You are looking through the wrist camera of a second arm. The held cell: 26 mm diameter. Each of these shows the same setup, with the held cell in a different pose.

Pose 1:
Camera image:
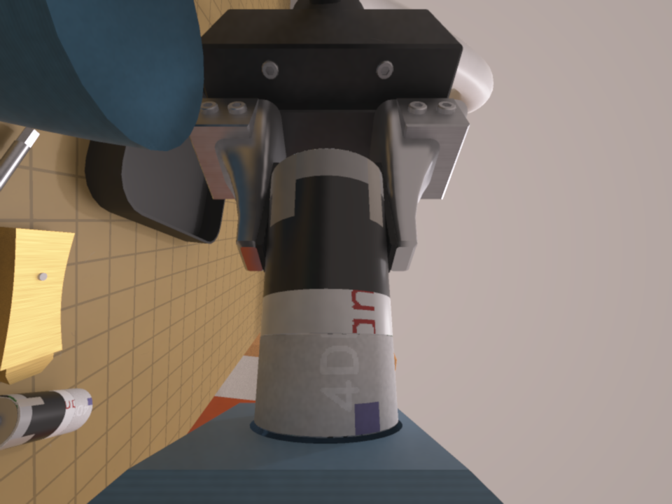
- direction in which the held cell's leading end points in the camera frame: [0.00, 0.95, -0.32]

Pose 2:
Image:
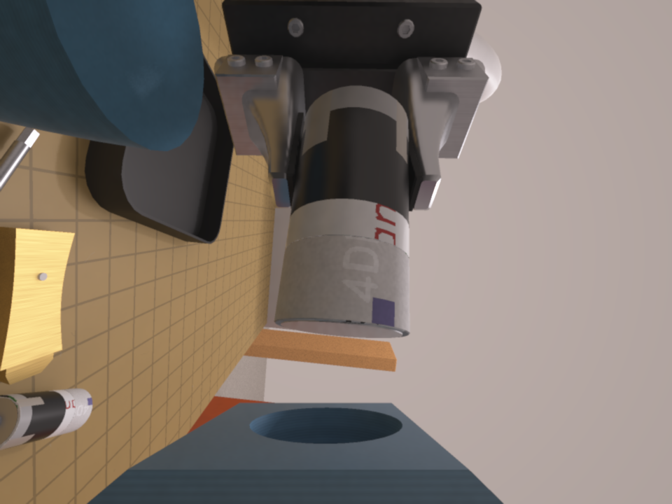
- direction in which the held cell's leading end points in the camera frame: [-0.09, 0.93, -0.35]

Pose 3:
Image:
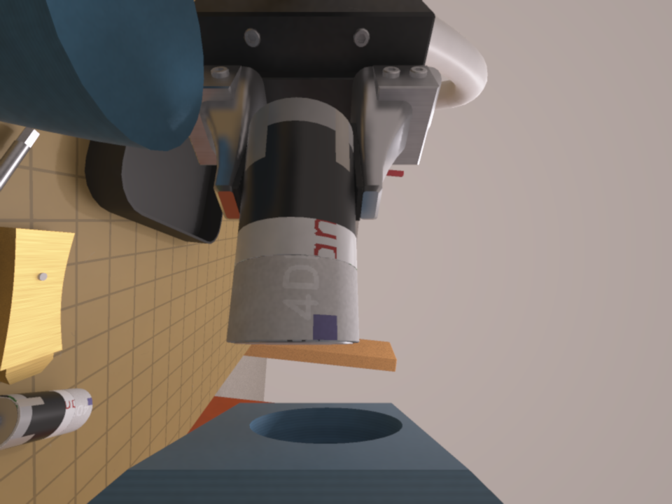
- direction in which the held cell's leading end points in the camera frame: [0.00, 0.95, -0.32]

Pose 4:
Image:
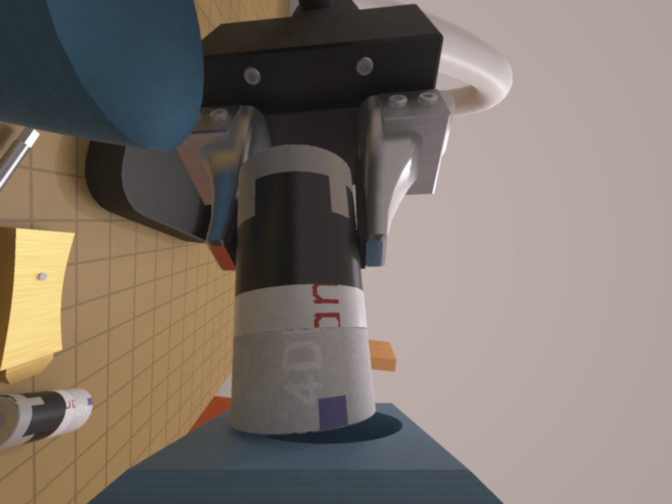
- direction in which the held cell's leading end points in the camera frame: [0.07, 0.95, -0.32]

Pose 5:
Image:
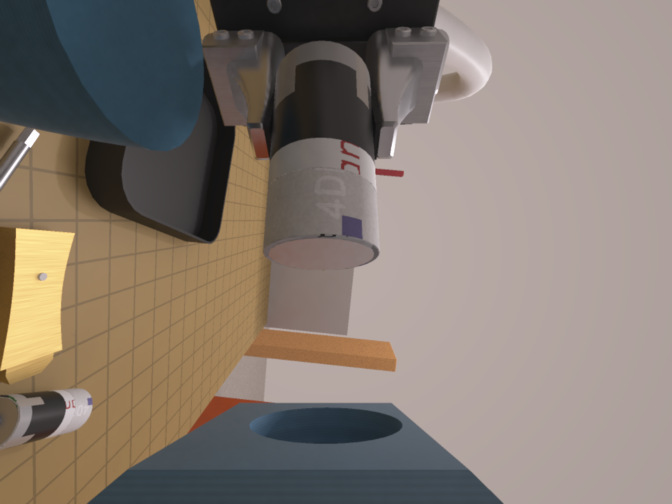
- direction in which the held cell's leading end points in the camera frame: [0.00, 0.95, -0.32]

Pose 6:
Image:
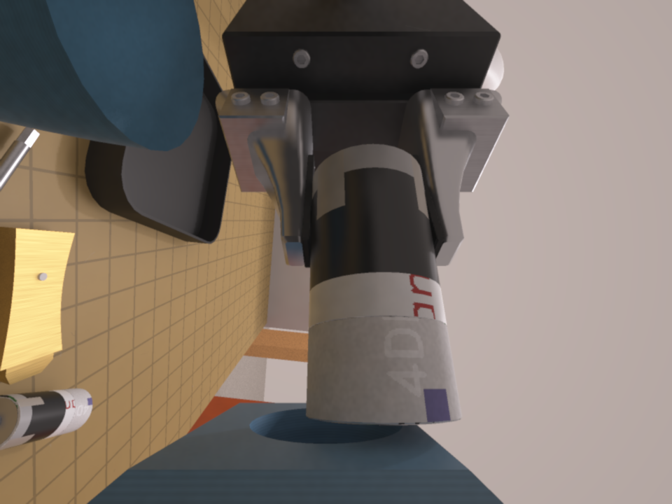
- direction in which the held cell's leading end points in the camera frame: [0.00, 0.91, -0.42]

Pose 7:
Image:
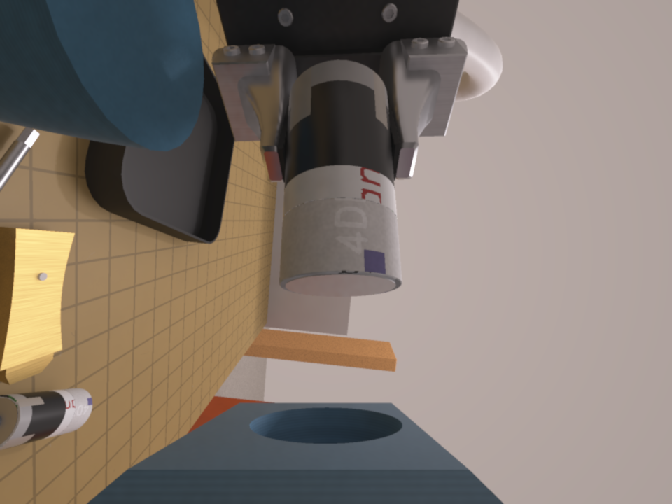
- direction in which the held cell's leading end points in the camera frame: [0.00, 0.95, -0.32]
